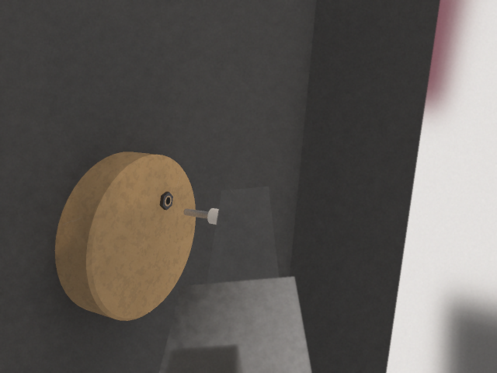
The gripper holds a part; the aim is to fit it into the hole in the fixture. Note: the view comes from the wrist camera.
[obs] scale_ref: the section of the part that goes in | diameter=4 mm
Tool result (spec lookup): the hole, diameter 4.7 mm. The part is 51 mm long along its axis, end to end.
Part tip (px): [184, 211]
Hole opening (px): [168, 201]
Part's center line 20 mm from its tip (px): [214, 216]
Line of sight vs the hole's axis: 56°
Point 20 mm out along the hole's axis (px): [197, 205]
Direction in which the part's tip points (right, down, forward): [-0.91, -0.10, 0.41]
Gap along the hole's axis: 13.4 mm
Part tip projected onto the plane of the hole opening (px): [165, 208]
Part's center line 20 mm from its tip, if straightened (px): [215, 216]
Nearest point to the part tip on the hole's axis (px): [187, 204]
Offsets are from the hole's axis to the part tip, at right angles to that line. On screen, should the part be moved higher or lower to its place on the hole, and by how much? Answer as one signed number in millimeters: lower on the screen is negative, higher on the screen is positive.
+4.6 mm
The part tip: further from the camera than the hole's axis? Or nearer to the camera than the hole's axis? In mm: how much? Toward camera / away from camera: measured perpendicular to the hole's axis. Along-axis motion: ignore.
Nearer, 1.2 mm
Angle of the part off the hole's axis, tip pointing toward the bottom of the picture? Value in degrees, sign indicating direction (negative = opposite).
1
